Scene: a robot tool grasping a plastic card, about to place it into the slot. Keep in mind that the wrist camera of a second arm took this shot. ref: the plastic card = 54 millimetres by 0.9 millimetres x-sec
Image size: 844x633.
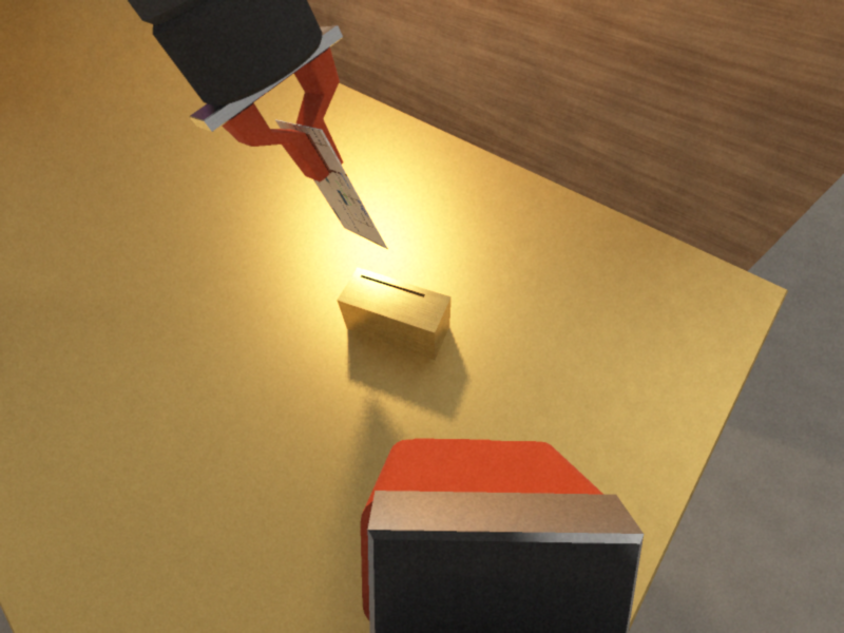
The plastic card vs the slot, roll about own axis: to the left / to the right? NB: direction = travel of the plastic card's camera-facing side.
left

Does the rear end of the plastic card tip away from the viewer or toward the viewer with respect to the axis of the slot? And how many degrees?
away, 9°

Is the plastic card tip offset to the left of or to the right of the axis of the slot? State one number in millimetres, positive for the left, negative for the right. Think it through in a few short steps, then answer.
Tip at (365, 238), slot at (391, 285)
Gap along the axis ≈ 48.1 mm
Pushed straight in, it lands at (373, 280)
Its miss has a component of 17.1 px to the left
Scale that way ≈ 1.25 px/mm
Offset = 17.1 / 1.25 = 13.7 mm
Answer: +13.7

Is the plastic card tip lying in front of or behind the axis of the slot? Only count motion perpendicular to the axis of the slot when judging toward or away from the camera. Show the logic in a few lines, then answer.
Tip at (365, 238), slot at (391, 285)
Gap along the axis ≈ 48.1 mm
Pushed straight in, it lands at (373, 280)
Its miss has a component of 8.0 px away from the viewer
Scale that way ≈ 0.98 px/mm
Offset = 8.0 / 0.98 = 8.2 mm
Answer: behind

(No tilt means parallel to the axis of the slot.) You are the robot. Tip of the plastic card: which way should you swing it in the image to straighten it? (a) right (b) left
b

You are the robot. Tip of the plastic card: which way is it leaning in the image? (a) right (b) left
a

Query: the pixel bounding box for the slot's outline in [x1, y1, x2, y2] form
[359, 274, 425, 297]

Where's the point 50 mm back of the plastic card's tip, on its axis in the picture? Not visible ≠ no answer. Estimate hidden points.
(329, 178)

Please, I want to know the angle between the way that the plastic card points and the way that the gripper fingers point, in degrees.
0°

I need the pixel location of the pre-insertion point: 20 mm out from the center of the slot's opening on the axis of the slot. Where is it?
(389, 269)

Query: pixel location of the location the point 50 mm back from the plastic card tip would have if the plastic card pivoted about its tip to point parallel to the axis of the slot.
(353, 179)
